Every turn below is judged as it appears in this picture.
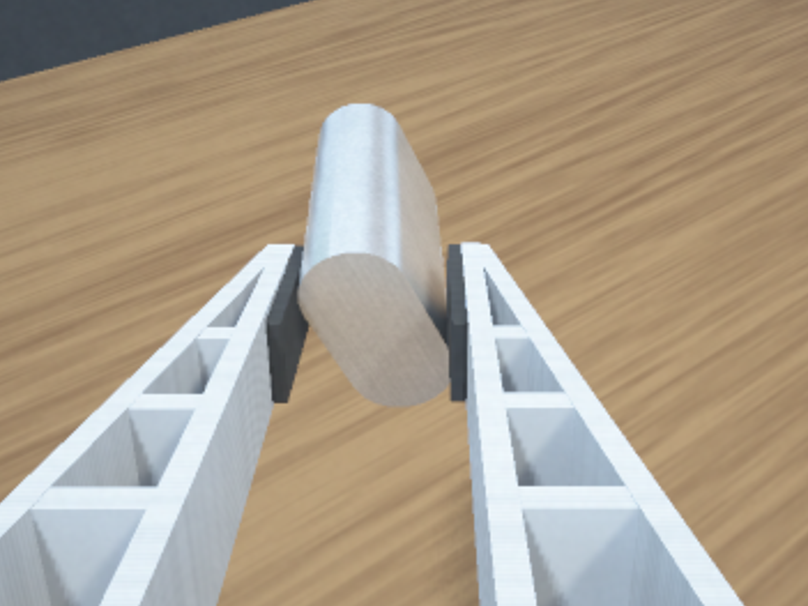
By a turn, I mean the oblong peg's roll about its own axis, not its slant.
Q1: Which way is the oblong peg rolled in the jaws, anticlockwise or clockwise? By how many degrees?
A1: Anticlockwise, 24.0°
